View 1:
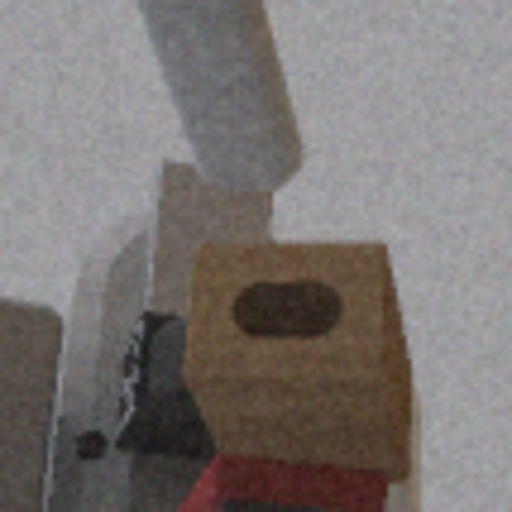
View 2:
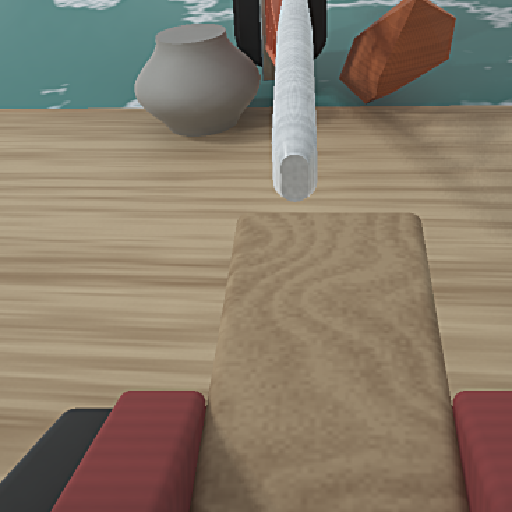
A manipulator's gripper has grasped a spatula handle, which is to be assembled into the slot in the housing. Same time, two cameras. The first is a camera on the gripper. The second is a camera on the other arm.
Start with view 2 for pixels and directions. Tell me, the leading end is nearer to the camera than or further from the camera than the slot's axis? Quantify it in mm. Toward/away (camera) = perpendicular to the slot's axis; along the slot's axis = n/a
0 mm

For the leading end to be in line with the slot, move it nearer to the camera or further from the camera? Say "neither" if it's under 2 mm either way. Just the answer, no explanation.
neither

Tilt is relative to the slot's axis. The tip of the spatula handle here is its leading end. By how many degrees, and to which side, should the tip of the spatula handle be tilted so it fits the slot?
2° to the left

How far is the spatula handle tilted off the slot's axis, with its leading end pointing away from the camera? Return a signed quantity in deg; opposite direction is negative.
+1
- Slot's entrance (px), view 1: (287, 309)
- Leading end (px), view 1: (256, 177)
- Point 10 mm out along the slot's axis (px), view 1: (275, 273)
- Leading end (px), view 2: (294, 178)
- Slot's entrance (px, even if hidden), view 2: (329, 307)
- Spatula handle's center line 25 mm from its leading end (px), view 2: (294, 92)
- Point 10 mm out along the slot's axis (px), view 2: (329, 250)
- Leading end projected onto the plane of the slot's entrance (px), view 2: (286, 306)
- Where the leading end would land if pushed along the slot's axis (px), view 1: (287, 275)
